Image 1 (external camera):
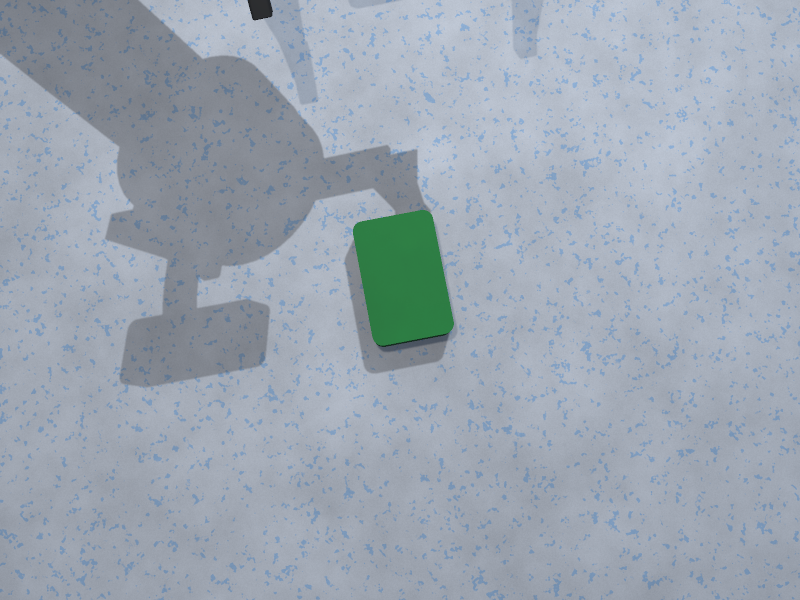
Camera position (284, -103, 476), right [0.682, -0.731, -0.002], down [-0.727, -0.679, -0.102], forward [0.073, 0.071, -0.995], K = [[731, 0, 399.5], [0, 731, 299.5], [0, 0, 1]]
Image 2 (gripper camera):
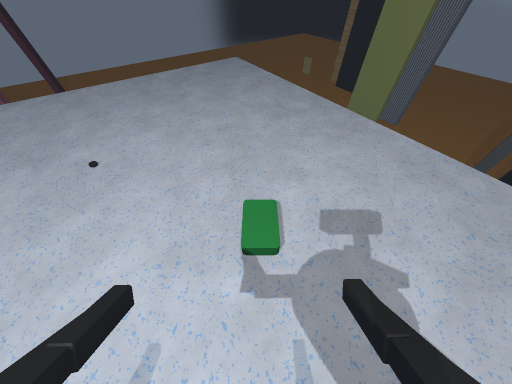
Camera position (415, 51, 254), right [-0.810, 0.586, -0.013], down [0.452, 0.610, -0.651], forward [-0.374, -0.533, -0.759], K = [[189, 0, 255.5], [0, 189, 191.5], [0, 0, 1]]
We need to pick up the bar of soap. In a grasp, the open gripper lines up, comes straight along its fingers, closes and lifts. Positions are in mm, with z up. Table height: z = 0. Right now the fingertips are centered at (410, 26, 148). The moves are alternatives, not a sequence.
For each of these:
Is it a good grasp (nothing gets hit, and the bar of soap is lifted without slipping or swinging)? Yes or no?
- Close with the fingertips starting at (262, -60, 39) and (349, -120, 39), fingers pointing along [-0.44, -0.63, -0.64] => No
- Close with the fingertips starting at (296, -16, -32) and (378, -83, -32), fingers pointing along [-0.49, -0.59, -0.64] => No
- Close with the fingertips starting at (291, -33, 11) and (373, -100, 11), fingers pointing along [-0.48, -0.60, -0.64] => Yes
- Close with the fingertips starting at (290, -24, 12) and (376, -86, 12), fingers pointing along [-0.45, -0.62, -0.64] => Yes
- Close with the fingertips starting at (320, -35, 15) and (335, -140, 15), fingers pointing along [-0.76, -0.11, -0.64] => No
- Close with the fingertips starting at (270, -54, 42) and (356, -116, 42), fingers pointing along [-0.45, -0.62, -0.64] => No
